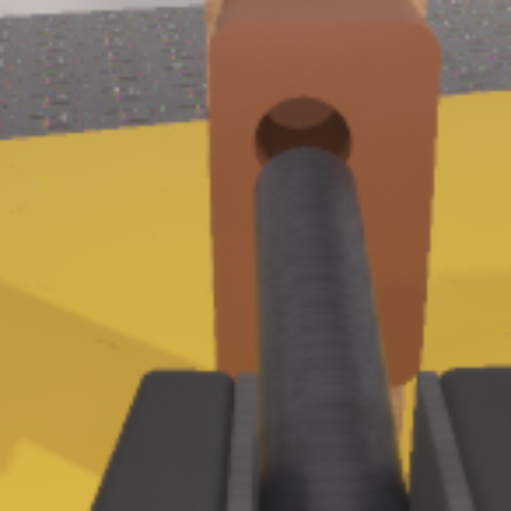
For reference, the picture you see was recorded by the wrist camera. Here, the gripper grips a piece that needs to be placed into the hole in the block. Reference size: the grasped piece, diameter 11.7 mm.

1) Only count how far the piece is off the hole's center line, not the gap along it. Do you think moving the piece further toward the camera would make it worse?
No
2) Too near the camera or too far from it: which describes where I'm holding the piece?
Too far from it.
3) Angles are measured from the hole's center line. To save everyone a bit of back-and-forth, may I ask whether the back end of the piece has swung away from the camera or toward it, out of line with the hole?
Away
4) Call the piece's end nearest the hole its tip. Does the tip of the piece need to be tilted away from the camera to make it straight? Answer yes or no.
yes
